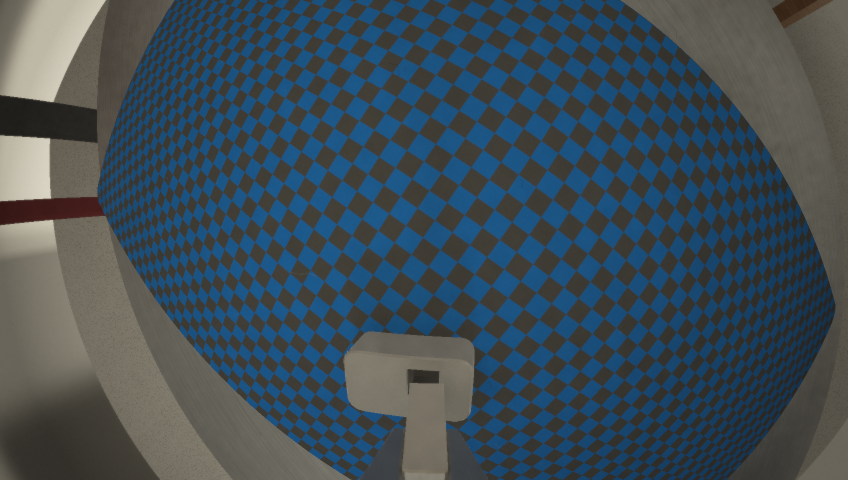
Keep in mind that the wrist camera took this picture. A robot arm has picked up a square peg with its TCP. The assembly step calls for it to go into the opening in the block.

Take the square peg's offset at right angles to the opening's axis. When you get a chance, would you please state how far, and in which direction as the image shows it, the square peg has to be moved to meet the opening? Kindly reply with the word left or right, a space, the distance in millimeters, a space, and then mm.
left 2.4 mm
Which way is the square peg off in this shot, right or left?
It's off to the right.
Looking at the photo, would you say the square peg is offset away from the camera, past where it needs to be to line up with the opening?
No
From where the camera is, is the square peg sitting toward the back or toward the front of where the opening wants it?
front
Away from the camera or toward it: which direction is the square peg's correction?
Away from the camera.
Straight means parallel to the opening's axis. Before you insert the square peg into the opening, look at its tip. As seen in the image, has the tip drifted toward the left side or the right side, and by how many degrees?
The left side, 9.6 degrees
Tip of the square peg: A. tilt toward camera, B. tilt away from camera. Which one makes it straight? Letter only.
B
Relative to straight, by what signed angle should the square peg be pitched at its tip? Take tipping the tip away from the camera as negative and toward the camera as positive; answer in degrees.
-5.8°
